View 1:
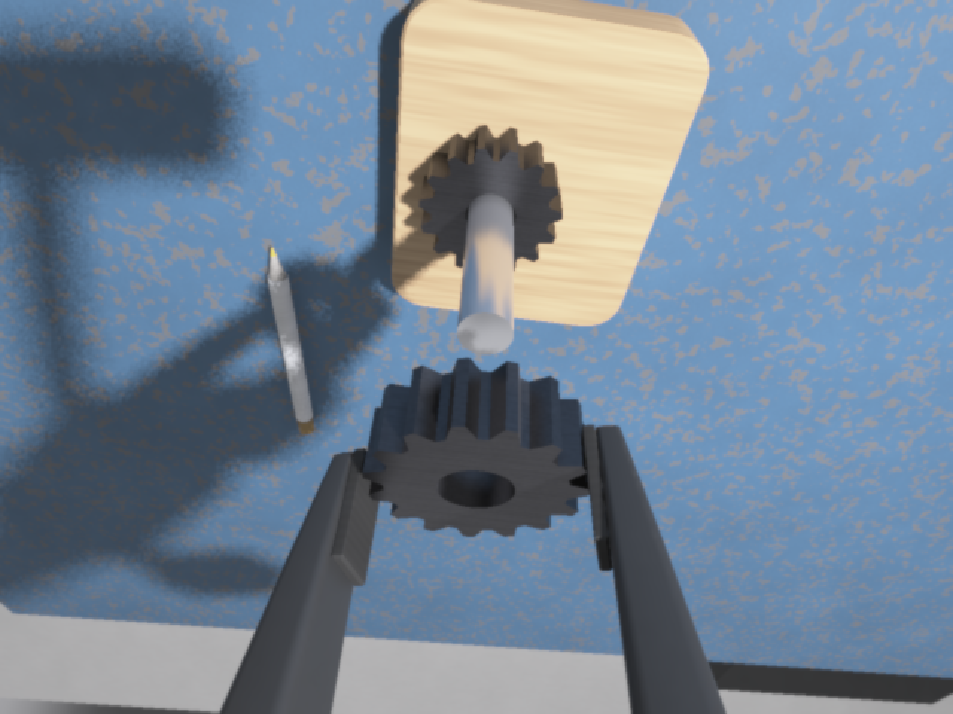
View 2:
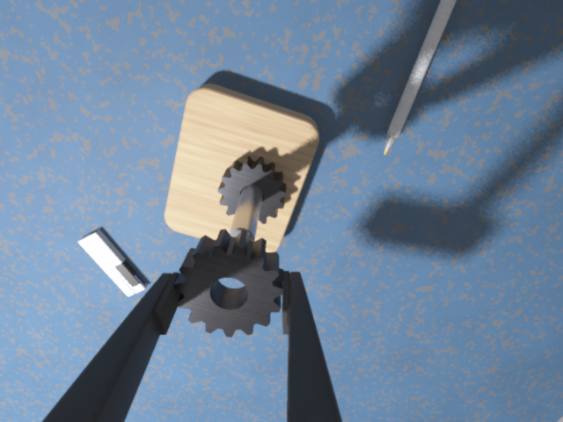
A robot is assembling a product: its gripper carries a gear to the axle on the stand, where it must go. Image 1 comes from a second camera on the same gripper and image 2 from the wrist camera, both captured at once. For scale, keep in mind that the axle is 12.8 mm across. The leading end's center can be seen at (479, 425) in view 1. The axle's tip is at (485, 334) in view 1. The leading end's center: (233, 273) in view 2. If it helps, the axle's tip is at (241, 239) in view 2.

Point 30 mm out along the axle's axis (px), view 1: (480, 441)
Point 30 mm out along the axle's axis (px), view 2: (231, 279)
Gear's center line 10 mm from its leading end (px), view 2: (230, 287)
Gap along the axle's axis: 26 mm
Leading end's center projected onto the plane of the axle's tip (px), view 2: (241, 239)
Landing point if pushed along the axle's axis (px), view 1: (483, 334)
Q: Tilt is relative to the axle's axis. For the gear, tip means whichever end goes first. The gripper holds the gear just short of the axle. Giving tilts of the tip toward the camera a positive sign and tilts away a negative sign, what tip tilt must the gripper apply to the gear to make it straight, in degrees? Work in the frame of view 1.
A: -5°
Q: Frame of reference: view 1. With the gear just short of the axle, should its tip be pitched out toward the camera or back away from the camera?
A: Back away from the camera
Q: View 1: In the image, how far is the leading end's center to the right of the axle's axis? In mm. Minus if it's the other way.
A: 0
